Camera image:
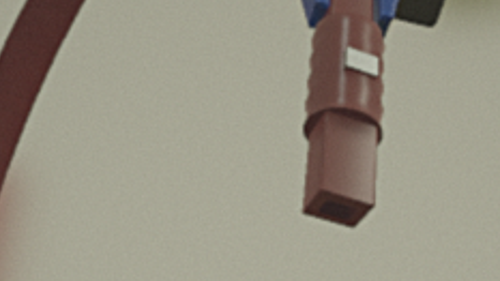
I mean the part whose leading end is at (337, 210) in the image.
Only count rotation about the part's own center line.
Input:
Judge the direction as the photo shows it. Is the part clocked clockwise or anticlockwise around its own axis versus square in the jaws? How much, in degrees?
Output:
9° clockwise
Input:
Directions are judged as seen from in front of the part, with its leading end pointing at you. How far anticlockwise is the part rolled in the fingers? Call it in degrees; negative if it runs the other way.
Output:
-9
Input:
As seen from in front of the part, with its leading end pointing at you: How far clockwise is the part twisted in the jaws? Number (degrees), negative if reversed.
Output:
9
